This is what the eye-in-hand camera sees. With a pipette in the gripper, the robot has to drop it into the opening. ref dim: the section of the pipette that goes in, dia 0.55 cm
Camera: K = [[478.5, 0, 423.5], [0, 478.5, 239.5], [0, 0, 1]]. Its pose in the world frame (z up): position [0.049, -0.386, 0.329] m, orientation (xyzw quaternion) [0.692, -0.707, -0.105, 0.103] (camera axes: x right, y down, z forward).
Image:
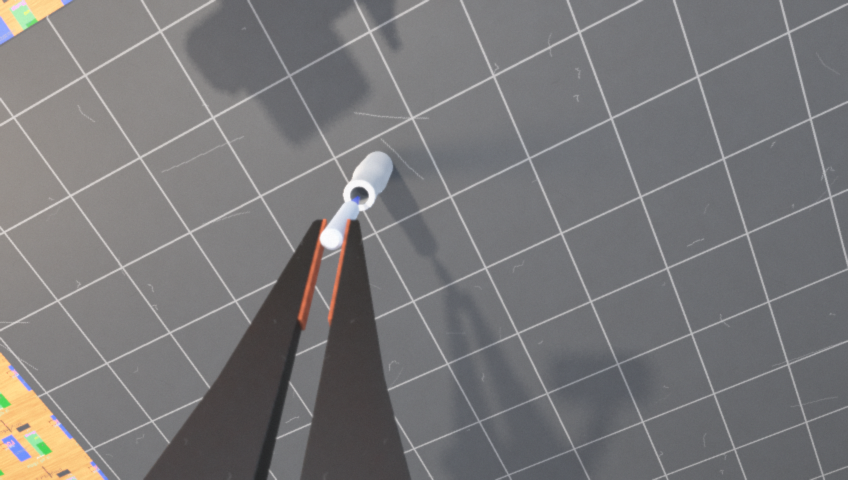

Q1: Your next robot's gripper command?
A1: It's lined up and straight, so slide it straight in.
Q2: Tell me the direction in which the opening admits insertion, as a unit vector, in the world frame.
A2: [0.00, 0.00, -1.00]
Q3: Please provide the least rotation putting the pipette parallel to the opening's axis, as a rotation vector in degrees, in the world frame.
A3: [0, 0, 0]
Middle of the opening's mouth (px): (359, 195)
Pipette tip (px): (358, 197)
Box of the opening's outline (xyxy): [349, 186, 369, 205]
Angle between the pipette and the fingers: 24°
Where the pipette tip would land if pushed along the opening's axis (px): (359, 195)
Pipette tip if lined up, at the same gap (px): (358, 197)
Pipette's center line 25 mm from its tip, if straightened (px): (349, 211)
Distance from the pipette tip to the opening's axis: 0.0 mm
